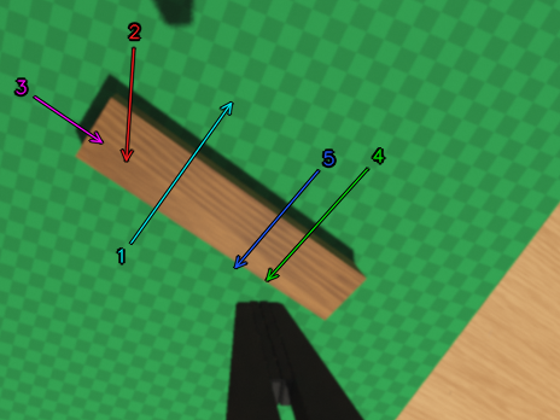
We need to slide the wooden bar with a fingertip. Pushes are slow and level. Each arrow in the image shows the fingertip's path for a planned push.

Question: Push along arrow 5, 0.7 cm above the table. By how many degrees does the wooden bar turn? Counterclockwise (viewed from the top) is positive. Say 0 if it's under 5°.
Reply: -30
